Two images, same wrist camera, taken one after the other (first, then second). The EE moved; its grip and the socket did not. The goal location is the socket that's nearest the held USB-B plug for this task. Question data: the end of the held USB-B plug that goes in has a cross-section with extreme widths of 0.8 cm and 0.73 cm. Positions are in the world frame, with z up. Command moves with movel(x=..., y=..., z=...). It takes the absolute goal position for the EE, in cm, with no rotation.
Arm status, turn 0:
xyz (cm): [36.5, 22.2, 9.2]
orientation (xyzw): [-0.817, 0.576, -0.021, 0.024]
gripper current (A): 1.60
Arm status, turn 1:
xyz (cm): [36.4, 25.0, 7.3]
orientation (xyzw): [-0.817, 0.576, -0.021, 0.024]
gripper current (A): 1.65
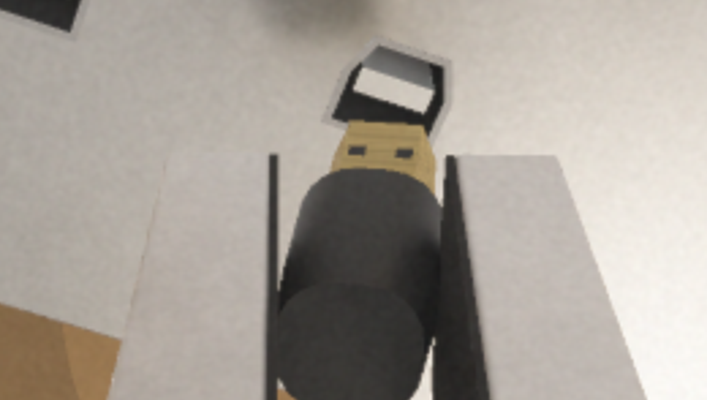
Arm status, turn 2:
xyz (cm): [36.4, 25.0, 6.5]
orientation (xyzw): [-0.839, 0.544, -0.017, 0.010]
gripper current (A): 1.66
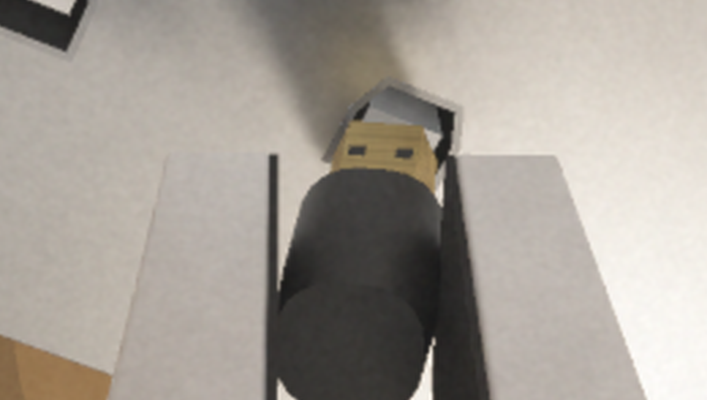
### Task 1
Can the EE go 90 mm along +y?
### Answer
movel(x=36.4, y=34.0, z=6.5)
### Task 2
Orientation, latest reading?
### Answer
[-0.839, 0.544, -0.017, 0.010]
